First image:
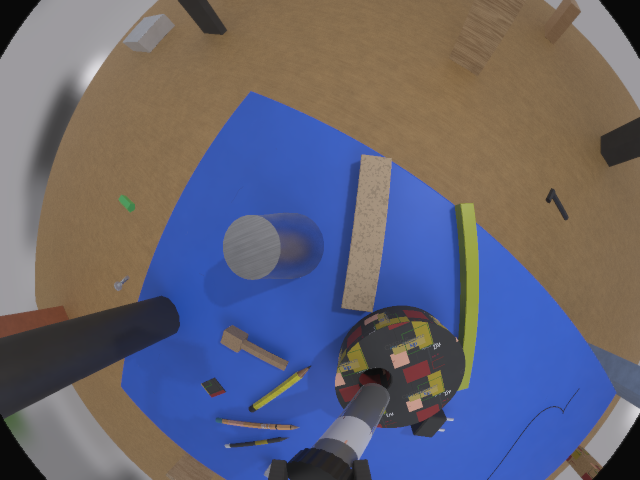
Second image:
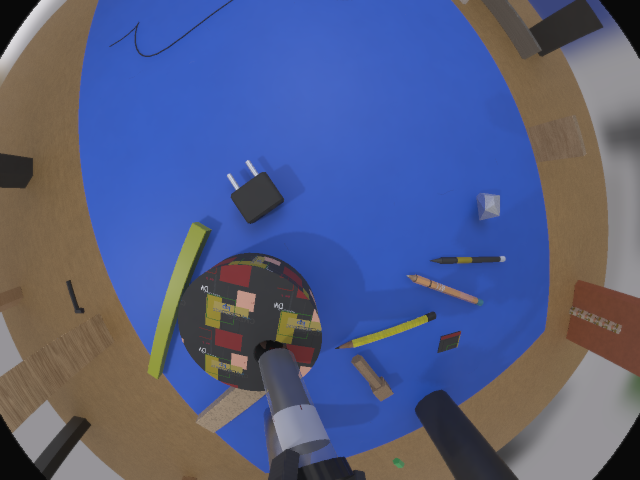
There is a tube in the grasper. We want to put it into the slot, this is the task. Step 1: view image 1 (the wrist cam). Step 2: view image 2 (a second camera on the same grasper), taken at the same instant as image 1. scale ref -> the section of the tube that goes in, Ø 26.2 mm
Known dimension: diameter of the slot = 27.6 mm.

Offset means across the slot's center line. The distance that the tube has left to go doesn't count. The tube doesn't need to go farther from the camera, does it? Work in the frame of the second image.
Yes, it does.
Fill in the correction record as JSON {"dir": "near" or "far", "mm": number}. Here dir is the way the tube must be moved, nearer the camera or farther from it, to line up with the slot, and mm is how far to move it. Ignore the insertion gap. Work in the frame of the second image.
{"dir": "far", "mm": 5.7}
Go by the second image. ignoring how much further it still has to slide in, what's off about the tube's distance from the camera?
it's too close
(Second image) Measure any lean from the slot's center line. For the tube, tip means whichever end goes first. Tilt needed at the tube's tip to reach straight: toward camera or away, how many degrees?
Away, 12°
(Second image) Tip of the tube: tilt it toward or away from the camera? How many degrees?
Away, 12°
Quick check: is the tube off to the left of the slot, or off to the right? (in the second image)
It's off to the right.
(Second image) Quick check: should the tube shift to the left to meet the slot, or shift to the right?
It should shift to the left.
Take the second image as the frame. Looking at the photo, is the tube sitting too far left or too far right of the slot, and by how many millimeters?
Too far right, 3.7 mm
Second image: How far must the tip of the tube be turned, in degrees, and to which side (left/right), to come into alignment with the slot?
17 degrees, right
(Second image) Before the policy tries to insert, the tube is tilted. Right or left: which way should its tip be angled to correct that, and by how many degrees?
Right, 17 degrees
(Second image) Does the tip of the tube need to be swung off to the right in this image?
Yes.
